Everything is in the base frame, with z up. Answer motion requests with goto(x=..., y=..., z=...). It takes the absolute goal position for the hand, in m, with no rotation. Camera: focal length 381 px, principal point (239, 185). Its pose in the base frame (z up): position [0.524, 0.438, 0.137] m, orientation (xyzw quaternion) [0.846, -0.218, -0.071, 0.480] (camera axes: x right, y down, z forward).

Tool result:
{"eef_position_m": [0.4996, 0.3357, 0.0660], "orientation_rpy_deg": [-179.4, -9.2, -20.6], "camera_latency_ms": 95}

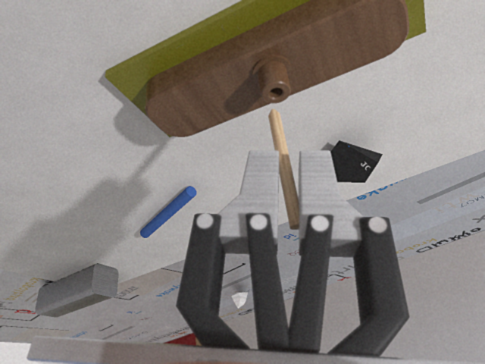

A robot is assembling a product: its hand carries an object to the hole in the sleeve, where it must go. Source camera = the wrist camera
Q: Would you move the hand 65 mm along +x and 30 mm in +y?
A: goto(x=0.5646, y=0.3657, z=0.0660)

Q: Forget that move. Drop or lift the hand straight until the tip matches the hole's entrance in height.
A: goto(x=0.4996, y=0.3357, z=0.0563)
